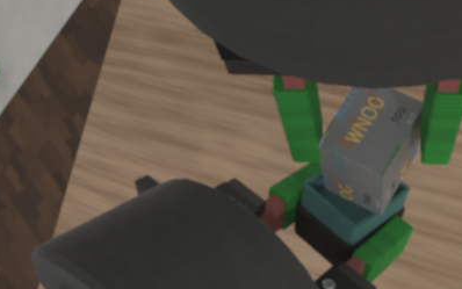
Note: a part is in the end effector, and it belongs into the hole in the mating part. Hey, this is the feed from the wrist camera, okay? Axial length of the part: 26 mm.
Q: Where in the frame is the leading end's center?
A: (371, 170)
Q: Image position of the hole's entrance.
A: (358, 185)
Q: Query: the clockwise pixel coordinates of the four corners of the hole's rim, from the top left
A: (306, 183), (361, 151), (406, 188), (355, 224)
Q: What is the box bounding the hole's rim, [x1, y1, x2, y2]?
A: [306, 151, 406, 224]
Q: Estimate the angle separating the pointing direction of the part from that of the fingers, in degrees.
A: 0 deg
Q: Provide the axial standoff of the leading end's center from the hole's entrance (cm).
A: 0.78 cm
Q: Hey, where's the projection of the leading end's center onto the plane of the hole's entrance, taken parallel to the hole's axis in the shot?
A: (367, 186)
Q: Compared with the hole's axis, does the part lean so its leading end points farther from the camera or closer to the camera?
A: farther
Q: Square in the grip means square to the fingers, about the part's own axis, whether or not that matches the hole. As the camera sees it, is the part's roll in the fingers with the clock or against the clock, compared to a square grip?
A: with the clock
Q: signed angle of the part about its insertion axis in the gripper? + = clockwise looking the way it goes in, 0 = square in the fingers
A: +28°
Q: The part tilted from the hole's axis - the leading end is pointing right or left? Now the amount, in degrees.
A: right, 10 deg
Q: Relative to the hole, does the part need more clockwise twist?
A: Yes.
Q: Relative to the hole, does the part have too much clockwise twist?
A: No.
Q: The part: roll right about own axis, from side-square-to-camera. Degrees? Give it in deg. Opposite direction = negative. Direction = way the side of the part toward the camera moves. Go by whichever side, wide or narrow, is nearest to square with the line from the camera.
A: -27
